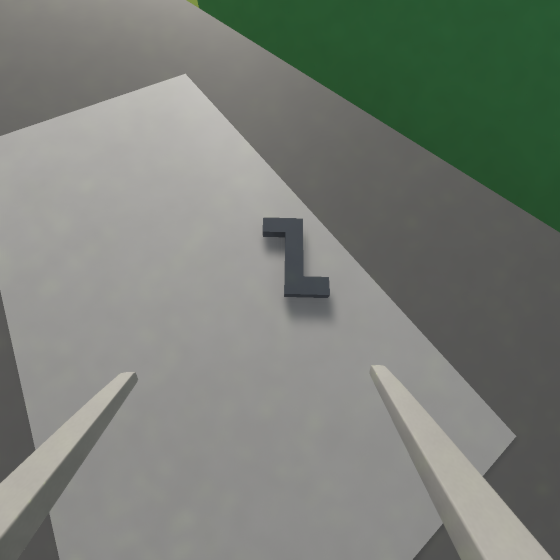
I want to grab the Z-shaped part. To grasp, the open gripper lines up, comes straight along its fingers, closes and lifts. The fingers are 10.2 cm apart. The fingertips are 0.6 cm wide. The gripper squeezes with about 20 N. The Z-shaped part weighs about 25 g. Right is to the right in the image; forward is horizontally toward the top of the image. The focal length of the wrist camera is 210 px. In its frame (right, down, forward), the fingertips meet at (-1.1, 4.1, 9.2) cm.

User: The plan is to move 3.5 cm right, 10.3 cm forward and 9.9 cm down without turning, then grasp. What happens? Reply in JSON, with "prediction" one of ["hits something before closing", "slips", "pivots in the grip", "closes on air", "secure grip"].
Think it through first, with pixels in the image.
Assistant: Open fingertips: (252, 262) and (349, 261)
Their height above the table: 0.6 cm
Way in: clear.
The fingers overlap it by 0.9 cm from their tips.
Width at the pads: 1.8 cm
Once gripped, the pads press on it head-on.
Weight: about 25 g
Center of mass: (293, 255)
The pads can hold that.
Answer: {"prediction": "secure grip"}

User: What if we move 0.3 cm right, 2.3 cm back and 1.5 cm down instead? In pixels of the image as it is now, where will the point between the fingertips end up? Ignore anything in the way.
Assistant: (263, 426)

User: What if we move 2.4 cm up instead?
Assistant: (247, 375)

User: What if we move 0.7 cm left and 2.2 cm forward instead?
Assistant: (242, 322)

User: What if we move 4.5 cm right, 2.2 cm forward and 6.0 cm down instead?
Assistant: (325, 337)

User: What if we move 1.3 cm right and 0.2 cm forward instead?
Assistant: (284, 368)

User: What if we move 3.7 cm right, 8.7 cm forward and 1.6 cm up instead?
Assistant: (330, 191)

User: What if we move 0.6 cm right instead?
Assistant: (268, 372)

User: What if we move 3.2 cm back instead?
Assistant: (251, 463)
